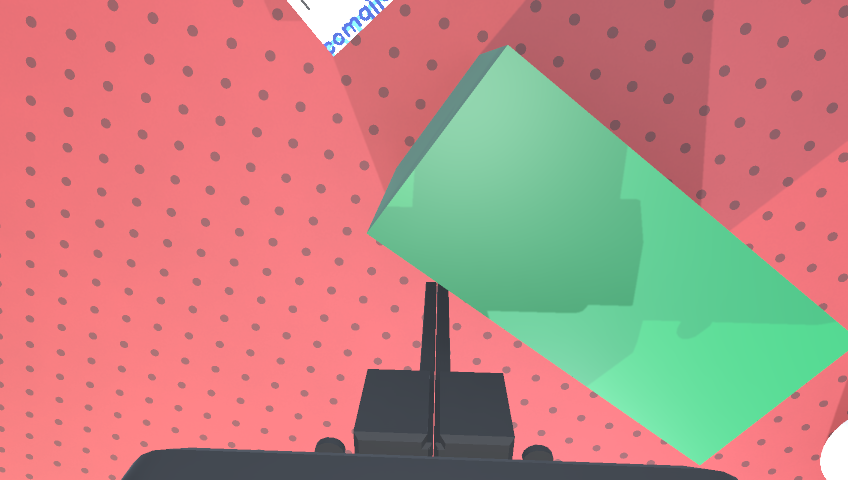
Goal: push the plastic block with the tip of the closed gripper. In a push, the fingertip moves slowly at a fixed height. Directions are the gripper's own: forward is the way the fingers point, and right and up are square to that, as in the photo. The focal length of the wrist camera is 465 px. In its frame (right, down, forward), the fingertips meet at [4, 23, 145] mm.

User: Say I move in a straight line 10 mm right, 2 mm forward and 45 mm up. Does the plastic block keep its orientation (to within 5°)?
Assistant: No.

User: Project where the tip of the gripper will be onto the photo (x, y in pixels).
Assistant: [474, 171]
